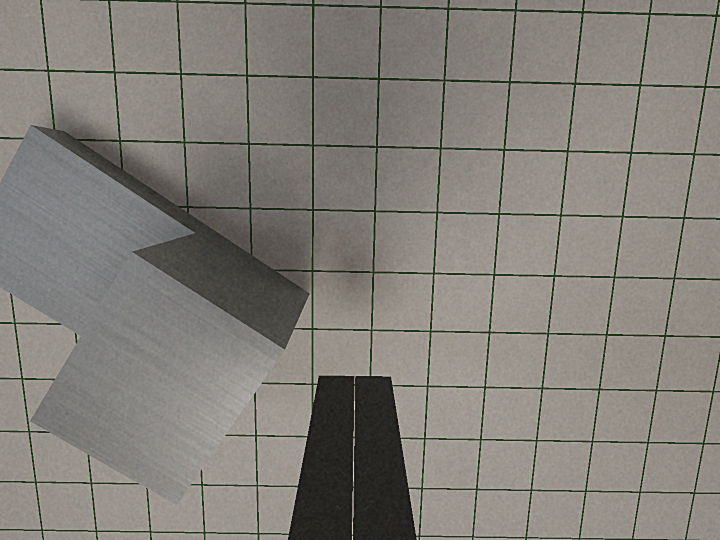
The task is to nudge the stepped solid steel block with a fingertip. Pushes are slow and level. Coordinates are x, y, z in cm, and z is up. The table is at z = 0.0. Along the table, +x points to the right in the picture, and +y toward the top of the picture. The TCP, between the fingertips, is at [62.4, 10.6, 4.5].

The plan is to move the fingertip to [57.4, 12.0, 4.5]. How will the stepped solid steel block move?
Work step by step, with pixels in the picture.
The push goes from [354, 391] to [192, 349].
In the picture, it goes mostly left.
The center of mass is at [164, 314]. Projected to the push's height, it's at [136, 333].
The push's line passes through the center of mass.
Pushing left, through the center of mass, slides it with almost no turn.
Answer: It slides along with almost no turn.
